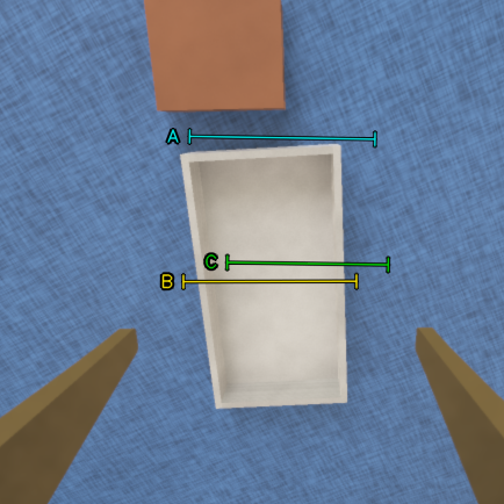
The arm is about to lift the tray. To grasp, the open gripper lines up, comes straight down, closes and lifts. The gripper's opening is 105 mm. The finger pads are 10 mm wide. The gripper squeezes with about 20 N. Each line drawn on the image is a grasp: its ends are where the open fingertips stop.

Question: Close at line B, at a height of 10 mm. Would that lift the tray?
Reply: Yes.
